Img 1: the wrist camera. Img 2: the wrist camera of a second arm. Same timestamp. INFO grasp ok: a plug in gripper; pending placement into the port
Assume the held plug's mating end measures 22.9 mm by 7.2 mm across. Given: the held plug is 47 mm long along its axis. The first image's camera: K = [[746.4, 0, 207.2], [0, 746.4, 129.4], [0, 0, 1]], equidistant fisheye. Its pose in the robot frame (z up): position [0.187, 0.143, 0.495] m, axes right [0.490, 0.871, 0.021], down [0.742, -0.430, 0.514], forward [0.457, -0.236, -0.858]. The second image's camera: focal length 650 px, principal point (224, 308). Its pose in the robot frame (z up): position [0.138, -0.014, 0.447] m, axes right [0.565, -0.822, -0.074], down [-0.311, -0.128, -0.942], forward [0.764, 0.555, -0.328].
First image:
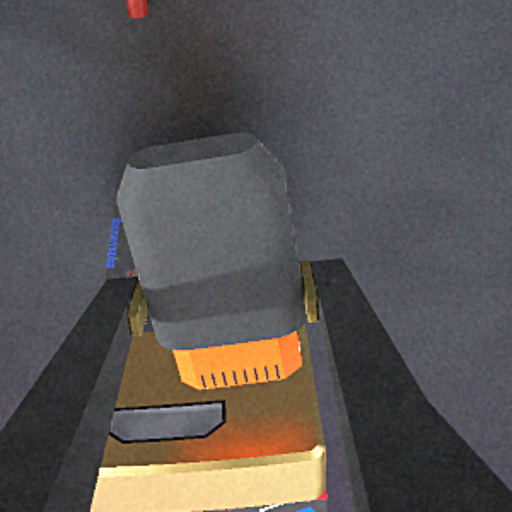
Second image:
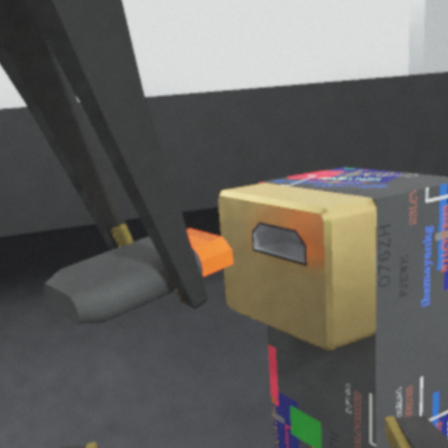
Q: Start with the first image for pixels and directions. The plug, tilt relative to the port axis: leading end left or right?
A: Right

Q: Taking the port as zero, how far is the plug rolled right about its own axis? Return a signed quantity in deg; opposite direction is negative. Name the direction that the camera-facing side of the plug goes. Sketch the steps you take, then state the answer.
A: Across its leading end, its midline runs from (182, 379) to (302, 363)
Matched to the port, that would run from (182, 380) to (302, 362)
So it's rolled about 2° left
So: -2

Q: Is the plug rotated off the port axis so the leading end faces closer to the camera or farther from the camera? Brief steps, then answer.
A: Leading end at (242, 372)
30 mm back along its center line: (212, 242)
If it were straight, that would be at (225, 253)
The difference has a component of 15.4 px farther from the camera
At about 3.9 px/mm, that's 15.4 / 3.9 = 3.9 mm
Its tail end leans asin(3.9 / 30) = 7° that way, so its leading end points closer to the camera
So: Closer

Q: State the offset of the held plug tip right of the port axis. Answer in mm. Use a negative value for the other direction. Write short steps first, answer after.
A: Leading end at (242, 372), port at (164, 422)
Gap along the axis ≈ 12.7 mm
Pushed straight in, it lands at (247, 412)
Its miss has a component of 83.6 px right
Scale that way ≈ 4.99 px/mm
Offset = 83.6 / 4.99 = 16.8 mm
So: 16.8

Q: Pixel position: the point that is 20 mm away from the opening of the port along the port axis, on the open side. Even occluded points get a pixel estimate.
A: (147, 358)

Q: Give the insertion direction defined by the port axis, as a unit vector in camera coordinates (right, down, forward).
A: [0.12, 0.85, 0.51]

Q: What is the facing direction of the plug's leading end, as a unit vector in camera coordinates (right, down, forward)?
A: [0.19, 0.90, 0.40]

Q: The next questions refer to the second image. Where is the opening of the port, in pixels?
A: (277, 242)

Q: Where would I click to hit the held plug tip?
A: (208, 244)

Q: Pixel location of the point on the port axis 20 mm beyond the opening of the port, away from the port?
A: (217, 256)

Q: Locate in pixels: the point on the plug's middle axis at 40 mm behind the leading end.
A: (86, 293)

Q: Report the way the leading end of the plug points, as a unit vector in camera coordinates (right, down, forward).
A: [0.78, -0.37, 0.50]

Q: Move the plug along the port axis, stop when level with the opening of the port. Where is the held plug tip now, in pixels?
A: (244, 236)
